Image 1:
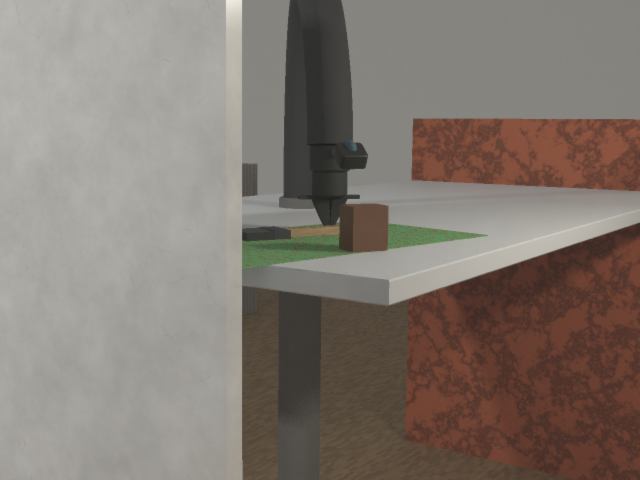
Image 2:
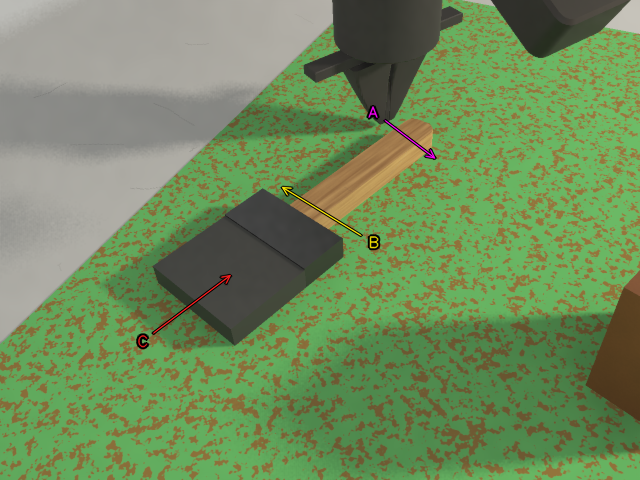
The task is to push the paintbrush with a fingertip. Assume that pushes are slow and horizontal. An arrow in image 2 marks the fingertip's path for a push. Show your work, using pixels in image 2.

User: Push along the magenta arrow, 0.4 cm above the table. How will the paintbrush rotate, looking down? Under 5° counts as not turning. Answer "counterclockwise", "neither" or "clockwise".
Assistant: Center of mass: (294, 227)
Path: (385, 120) to (434, 157)
Looking along the push, its line passes 9.2 cm left of the center of mass.
Pushing on the left turns it clockwise.
Answer: clockwise
